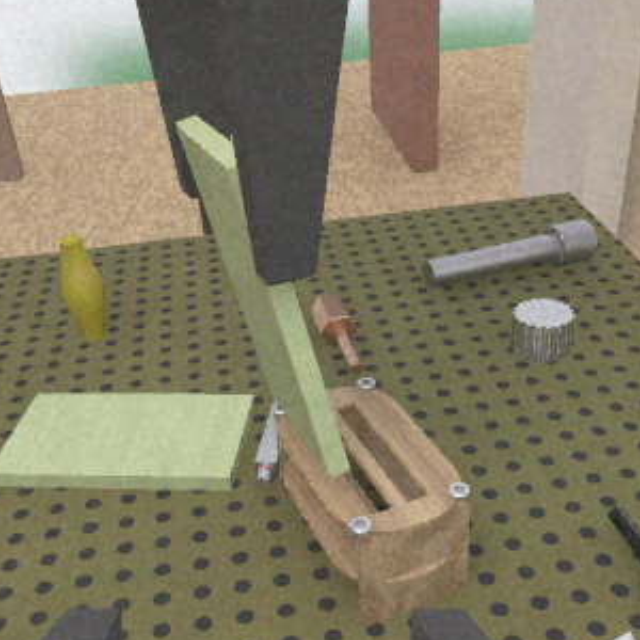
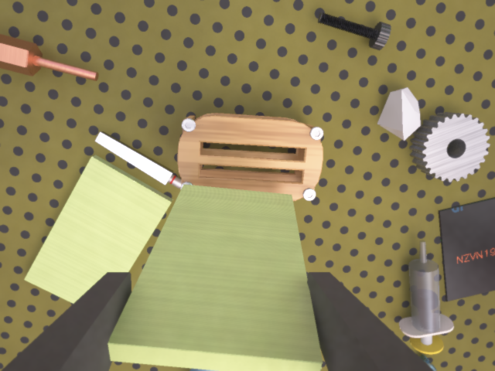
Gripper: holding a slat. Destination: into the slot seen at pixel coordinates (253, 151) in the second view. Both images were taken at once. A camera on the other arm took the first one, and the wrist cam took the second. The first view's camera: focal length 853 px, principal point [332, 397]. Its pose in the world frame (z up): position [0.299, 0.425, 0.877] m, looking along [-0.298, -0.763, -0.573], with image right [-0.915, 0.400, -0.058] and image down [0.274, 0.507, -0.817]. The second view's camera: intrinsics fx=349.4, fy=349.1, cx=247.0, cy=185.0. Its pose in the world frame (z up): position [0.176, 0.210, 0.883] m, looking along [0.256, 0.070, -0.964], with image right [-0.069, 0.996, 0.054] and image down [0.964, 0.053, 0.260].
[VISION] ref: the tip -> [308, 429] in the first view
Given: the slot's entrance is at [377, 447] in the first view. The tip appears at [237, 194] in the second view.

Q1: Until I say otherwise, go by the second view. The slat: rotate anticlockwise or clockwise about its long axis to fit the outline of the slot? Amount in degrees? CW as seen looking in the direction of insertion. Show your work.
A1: Across its tip, its midline runs from [183, 189] to [290, 200]
Matched to the slot, that would run from [183, 190] to [291, 199]
So it's rolled about 1° clockwise
Answer: 1° anticlockwise
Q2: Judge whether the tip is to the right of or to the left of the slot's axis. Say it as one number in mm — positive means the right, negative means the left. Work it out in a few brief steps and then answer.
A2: Tip at [237, 194], slot at [253, 151]
Gap along the axis ≈ 9.9 mm
Pushed straight in, it lands at [236, 189]
Its miss has a component of 16.2 px to the left
Scale that way ≈ 1.88 px/mm
Offset = 16.2 / 1.88 = 8.6 mm
Answer: -8.6
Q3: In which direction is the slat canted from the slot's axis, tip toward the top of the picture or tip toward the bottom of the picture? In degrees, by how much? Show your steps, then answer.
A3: Tip at [237, 194]
50 mm back along its center line: [229, 253]
If it were straight, that would be at [240, 233]
The difference has a component of 20.5 px toward the bottom of the picture
At about 2.45 px/mm, that's 20.5 / 2.45 = 8.4 mm
Its back end leans asin(8.4 / 50) = 10° that way, so its tip points toward the top of the picture
Answer: 10° up
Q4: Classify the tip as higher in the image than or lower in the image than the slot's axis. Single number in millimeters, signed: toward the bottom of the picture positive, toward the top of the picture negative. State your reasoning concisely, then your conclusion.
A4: Tip at [237, 194], slot at [253, 151]
Gap along the axis ≈ 9.9 mm
Pushed straight in, it lands at [236, 189]
Its miss has a component of 37.5 px toward the bottom of the picture
Scale that way ≈ 1.84 px/mm
Offset = 37.5 / 1.84 = 20.4 mm
Answer: 20.4
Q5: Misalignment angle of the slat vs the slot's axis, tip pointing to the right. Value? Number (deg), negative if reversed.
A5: 5
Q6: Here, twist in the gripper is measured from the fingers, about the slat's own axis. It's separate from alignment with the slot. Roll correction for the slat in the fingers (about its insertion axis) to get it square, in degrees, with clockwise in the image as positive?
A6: -2°
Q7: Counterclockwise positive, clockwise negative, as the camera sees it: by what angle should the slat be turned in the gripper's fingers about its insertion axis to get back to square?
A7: 2°
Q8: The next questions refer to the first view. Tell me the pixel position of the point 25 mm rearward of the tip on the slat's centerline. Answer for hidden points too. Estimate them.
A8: [287, 366]
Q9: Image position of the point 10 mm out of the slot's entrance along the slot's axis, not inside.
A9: [376, 422]
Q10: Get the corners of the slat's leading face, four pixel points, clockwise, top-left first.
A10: [272, 395], [289, 387], [350, 470], [331, 479]
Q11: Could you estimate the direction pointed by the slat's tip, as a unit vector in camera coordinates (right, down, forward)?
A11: [0.25, 0.79, 0.56]
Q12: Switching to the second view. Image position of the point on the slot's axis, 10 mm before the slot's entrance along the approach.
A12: [254, 155]
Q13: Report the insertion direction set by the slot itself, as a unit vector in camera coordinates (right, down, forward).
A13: [-0.05, -0.26, 0.96]
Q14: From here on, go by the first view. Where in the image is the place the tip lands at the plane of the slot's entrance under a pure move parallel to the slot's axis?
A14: [310, 453]
